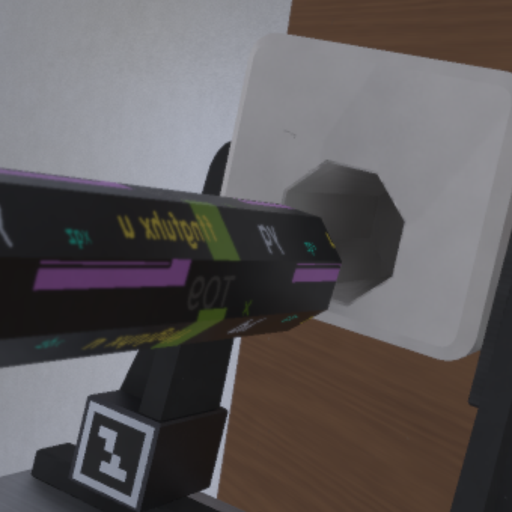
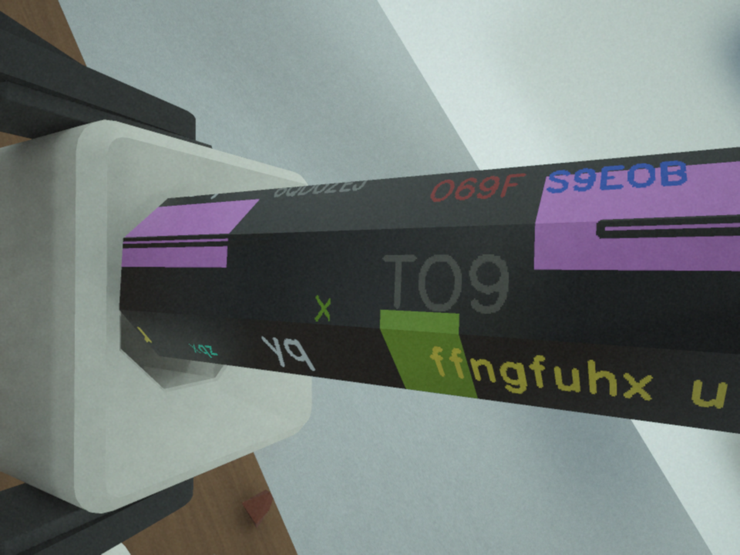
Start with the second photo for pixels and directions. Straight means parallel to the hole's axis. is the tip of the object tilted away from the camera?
no
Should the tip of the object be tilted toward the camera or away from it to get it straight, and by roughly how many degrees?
Away from the camera, 3°
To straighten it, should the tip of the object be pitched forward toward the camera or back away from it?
The tip should be pitched back away from the camera.
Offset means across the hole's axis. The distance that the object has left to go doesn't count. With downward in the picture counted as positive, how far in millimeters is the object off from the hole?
-4.0 mm
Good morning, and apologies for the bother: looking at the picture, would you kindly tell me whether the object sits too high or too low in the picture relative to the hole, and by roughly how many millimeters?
Too high, by 4.0 mm
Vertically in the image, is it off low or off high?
High
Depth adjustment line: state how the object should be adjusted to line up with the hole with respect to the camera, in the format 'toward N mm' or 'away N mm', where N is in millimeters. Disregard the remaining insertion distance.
away 6.8 mm
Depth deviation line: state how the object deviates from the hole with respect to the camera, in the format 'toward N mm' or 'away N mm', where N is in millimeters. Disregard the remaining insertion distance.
toward 6.8 mm
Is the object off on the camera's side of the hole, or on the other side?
the camera's side
